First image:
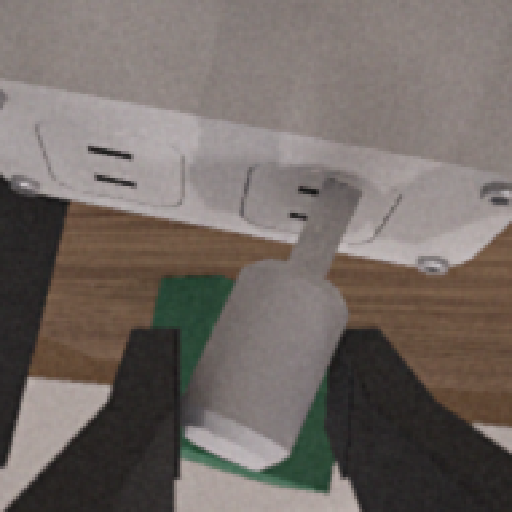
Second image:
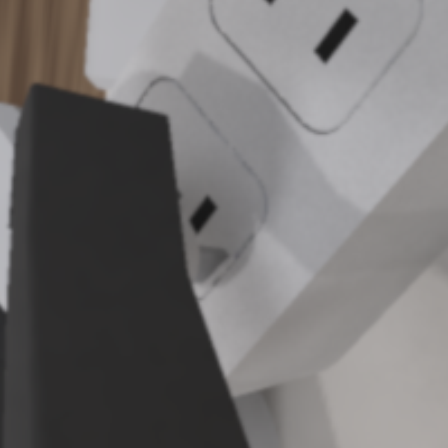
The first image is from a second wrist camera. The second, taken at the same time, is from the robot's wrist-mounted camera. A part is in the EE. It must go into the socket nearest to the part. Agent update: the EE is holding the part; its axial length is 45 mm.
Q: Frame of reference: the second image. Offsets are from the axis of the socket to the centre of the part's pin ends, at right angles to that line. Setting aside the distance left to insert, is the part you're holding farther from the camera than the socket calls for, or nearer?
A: Nearer
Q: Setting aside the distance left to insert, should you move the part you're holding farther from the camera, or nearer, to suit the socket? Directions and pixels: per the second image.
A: Farther
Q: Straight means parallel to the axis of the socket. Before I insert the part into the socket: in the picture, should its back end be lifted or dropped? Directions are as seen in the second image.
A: Dropped
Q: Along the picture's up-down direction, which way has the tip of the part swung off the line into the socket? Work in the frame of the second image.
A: Downward
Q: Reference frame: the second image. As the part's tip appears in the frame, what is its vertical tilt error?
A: Tip tilted down
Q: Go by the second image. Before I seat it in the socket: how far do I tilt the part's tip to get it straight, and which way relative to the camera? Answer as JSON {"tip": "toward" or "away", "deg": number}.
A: {"tip": "toward", "deg": 10.8}
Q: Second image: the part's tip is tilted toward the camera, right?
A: no
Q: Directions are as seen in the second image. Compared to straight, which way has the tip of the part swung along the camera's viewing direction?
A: Away from the camera
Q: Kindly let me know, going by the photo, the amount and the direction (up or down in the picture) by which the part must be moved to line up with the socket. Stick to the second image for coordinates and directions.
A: Up, 7.5 mm
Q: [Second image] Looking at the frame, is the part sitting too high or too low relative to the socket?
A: Too low
